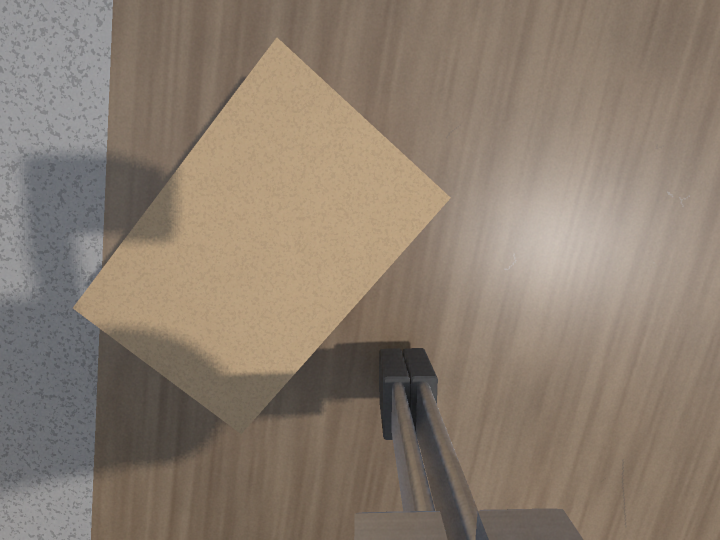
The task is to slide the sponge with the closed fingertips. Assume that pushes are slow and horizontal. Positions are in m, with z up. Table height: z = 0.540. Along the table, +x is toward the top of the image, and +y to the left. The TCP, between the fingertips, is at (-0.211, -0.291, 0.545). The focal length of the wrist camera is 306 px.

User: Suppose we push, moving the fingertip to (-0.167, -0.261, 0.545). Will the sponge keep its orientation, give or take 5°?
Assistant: No
